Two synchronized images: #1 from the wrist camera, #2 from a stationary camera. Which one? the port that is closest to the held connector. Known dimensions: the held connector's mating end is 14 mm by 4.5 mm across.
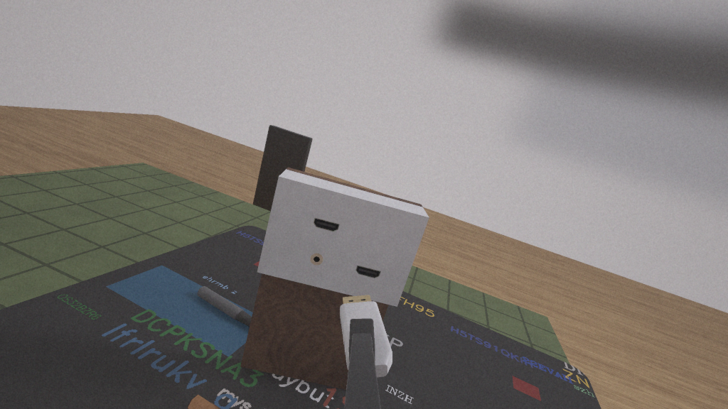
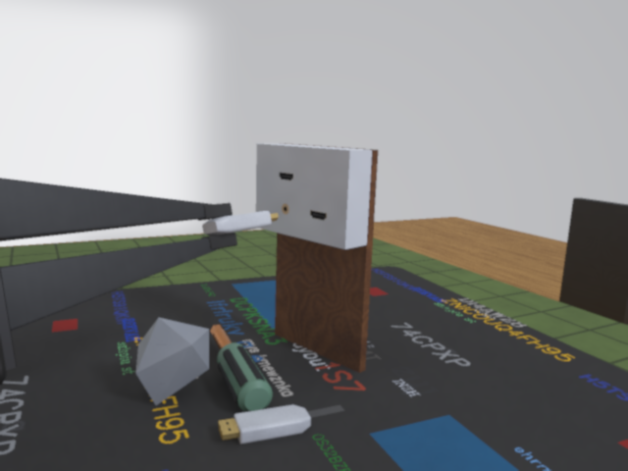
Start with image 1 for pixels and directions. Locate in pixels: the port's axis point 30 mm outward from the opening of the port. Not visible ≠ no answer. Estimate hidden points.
(369, 298)
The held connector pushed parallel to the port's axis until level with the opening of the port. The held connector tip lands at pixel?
(356, 268)
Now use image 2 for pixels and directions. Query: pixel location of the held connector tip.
(270, 218)
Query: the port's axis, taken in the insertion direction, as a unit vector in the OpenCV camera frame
[0.71, -0.12, 0.70]
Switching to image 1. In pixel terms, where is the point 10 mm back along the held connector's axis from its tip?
(358, 311)
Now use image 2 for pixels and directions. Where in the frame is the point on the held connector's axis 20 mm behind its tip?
(247, 221)
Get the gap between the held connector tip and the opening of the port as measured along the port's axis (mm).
35
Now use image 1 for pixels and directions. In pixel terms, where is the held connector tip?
(356, 299)
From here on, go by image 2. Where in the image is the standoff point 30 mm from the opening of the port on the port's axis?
(284, 219)
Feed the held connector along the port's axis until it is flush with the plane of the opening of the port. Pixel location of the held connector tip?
(310, 213)
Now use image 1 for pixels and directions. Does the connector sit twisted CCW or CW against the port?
It sits twisted 16° CCW.
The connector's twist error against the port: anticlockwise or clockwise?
The twist error is anticlockwise.
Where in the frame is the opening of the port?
(367, 272)
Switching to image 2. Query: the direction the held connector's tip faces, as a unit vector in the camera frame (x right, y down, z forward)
[0.61, -0.13, 0.78]
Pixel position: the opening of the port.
(318, 215)
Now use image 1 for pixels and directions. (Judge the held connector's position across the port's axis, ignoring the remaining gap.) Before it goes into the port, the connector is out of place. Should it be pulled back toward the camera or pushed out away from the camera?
Pushed out
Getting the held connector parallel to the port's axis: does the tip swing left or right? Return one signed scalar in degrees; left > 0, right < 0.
-7
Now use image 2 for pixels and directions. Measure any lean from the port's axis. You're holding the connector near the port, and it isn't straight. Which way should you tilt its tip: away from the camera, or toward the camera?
toward
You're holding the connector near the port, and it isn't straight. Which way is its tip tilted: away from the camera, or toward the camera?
away
